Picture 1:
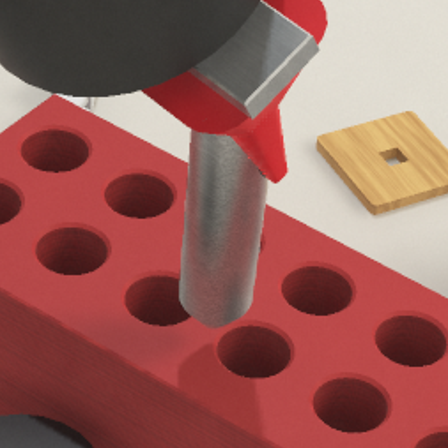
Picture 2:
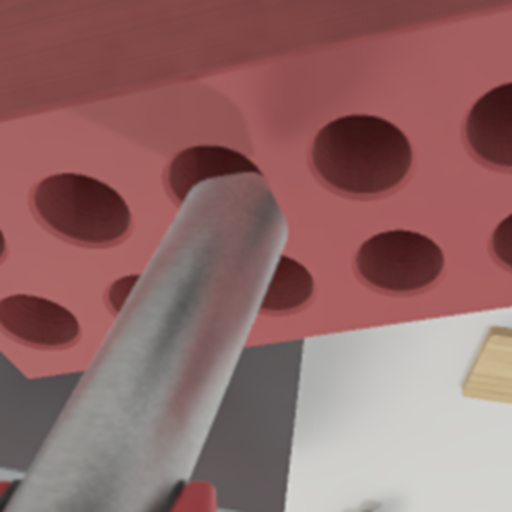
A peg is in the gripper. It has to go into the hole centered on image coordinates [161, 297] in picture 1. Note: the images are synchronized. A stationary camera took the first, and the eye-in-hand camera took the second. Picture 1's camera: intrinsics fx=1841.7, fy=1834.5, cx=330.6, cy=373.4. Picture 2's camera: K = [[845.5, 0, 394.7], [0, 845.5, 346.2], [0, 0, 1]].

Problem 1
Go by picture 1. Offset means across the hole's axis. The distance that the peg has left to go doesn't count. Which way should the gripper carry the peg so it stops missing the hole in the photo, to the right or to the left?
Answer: It should carry it to the left.
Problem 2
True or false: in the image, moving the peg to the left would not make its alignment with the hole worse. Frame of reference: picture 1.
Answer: True
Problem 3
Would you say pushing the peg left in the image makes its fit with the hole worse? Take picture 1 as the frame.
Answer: No
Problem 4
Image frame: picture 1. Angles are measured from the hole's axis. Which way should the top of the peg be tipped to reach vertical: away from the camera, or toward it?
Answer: away
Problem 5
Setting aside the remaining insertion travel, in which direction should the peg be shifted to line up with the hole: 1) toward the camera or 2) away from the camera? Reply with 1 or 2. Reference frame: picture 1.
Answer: 2
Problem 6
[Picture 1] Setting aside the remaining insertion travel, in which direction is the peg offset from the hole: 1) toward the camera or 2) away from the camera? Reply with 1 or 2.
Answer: 1
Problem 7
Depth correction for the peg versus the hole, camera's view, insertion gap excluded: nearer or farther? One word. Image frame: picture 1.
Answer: farther
